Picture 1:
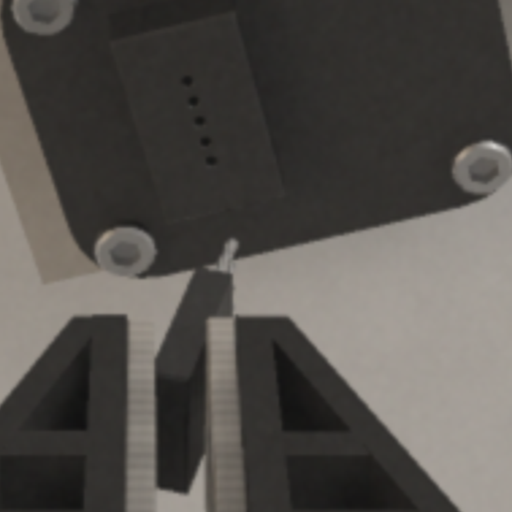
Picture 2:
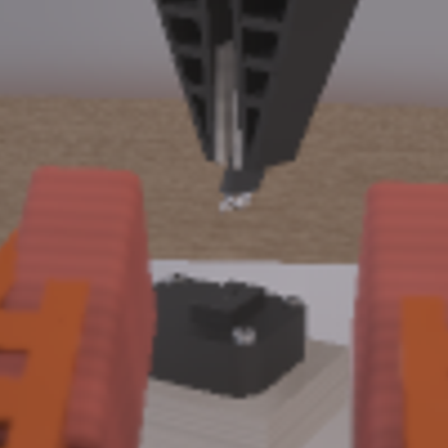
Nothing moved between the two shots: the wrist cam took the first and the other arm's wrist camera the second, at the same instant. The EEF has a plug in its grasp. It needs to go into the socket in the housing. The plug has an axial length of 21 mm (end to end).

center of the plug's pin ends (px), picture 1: (231, 285)
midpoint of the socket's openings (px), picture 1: (199, 122)
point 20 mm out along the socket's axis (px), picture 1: (208, 230)
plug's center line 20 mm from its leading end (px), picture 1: (172, 425)
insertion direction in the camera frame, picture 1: [-0.03, -0.47, 0.88]
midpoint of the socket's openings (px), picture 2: (229, 294)
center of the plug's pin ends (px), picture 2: (233, 209)
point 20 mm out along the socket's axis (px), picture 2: (230, 229)
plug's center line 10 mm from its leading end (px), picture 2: (242, 179)
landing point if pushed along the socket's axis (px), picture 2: (232, 290)
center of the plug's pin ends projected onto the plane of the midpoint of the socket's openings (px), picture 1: (218, 146)
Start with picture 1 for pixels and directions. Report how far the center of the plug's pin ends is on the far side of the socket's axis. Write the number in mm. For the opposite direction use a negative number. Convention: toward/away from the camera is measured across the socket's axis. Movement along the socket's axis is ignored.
3.2
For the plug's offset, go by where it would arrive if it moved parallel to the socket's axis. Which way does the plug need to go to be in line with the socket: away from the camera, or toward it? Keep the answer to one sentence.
It needs to go toward the camera.
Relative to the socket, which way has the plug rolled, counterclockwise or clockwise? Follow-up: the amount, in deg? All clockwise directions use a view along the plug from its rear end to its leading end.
clockwise, 15 degrees
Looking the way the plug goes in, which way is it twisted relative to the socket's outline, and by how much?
Clockwise, 15°
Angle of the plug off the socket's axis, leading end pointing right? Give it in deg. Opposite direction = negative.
18
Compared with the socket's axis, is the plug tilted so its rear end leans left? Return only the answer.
yes
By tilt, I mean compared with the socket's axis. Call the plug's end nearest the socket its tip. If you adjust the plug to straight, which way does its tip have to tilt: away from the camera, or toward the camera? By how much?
Away from the camera, 2 degrees
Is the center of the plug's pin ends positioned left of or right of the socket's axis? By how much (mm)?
right, 1.7 mm
